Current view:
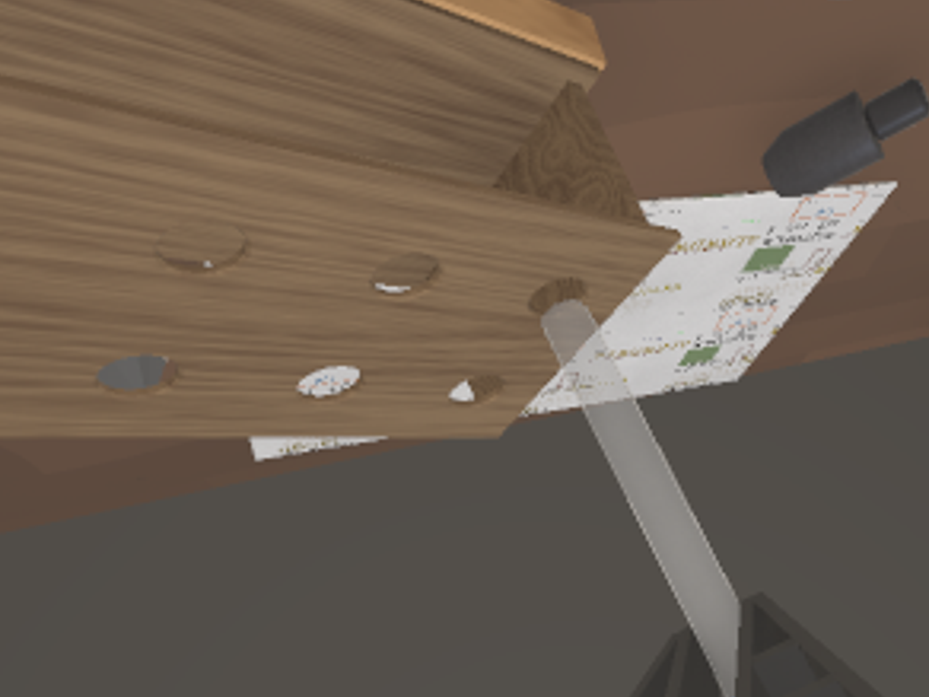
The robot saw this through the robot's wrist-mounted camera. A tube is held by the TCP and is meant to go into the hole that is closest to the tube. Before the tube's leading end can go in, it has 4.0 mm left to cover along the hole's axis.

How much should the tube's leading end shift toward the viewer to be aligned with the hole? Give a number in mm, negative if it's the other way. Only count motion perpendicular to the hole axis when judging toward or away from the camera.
-2
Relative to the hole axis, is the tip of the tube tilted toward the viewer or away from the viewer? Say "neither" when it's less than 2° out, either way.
neither
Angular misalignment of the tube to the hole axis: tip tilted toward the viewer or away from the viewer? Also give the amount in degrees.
0°
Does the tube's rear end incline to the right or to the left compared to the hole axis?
right
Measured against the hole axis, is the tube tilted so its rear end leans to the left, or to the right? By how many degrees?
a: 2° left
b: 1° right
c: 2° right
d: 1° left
c
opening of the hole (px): [558, 298]
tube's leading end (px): [563, 314]
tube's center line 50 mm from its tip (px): [694, 573]
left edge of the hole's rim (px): [530, 309]
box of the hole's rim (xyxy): [529, 279, 586, 316]
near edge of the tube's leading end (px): [558, 303]
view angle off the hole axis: 58°
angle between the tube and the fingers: 56°
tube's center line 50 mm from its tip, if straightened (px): [682, 580]
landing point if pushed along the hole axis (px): [554, 294]
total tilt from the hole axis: 2°
